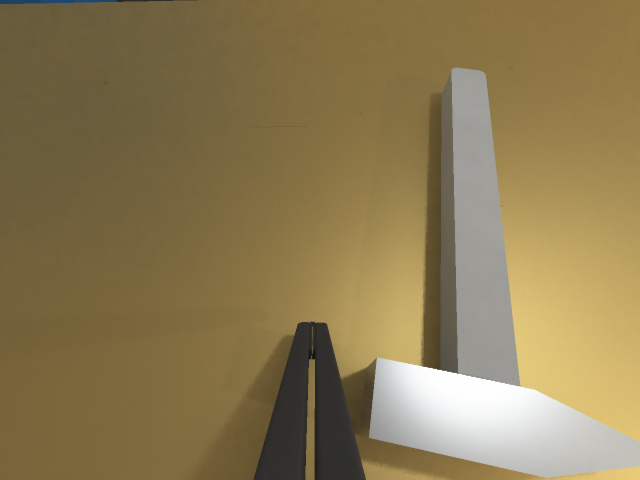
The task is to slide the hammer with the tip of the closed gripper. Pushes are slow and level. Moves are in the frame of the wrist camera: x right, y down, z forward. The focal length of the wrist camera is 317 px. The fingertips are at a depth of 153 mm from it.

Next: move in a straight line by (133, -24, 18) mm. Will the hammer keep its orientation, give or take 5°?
No
